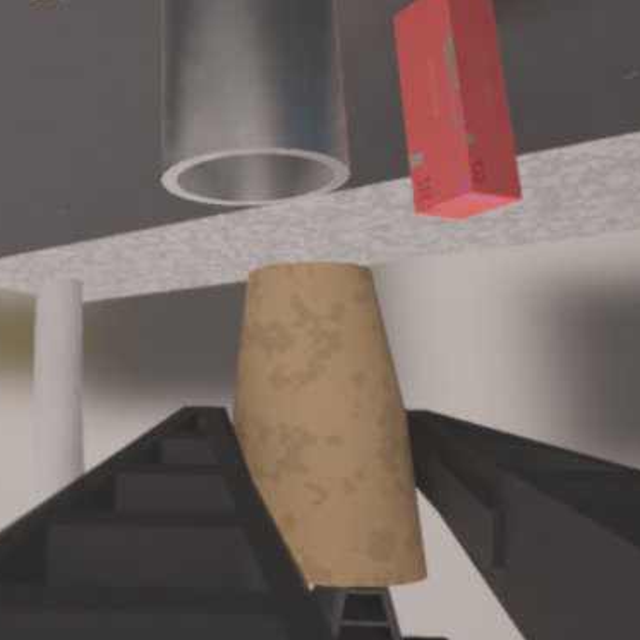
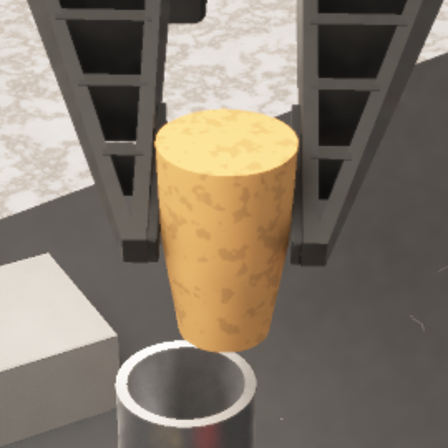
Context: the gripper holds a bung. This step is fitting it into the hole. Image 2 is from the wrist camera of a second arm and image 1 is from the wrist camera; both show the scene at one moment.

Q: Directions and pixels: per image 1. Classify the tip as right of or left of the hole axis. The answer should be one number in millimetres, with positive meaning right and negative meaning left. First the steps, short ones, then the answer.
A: Tip at [308, 273], hole at [254, 180]
Gap along the axis ≈ 15.9 mm
Pushed straight in, it lands at [302, 181]
Its miss has a component of 48.6 px right
Scale that way ≈ 6.0 px/mm
Offset = 48.6 / 6.0 = 8.1 mm
So: 8.1
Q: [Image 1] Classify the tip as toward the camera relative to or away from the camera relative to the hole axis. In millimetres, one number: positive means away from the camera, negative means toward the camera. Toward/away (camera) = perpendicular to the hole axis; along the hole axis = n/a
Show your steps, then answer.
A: Image 1: tip at [308, 273], hole at [254, 180]
Image 2: tip at [224, 325], hole at [185, 382]
Let g be the gap along the axis, d the offset away from image 1's camera, and s the offset to the right in image 1
s ≈ 8.1 mm
In image 1 it looks 15.7 mm out along the axis: 0.95 g + 0.31 d - 0.01 s = 15.7
In image 2 it looks 12.0 mm out along the axis: 0.79 g - 0.61 d + 0.09 s = 12.0
Solving: g = 15.9 mm, d = 2.1 mm
So: 2.1
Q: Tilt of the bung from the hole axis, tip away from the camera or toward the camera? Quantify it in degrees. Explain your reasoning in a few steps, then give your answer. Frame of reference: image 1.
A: If it were straight, the bung would be seen about 79° from end-on
It's seen about 79° from end-on
Its tail end leans 79 - 79 = 0°
So: 0°
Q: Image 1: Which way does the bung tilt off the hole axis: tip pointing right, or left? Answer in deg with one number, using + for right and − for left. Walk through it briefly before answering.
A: Tip at [308, 273]
30 mm back along its center line: [320, 469]
If it were straight, that would be at [320, 469]
The difference has a component of 0.0 px left
At about 6.81 px/mm, that's 0.0 / 6.81 = 0.0 mm
Its tail end leans asin(0.0 / 30) = 0° that way
So: 0
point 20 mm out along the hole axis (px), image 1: [259, 297]
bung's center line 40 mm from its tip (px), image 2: [226, 157]
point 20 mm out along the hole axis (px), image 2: [185, 307]
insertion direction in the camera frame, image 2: [-0.01, 0.77, 0.63]
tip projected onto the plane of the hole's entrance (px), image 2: [223, 384]
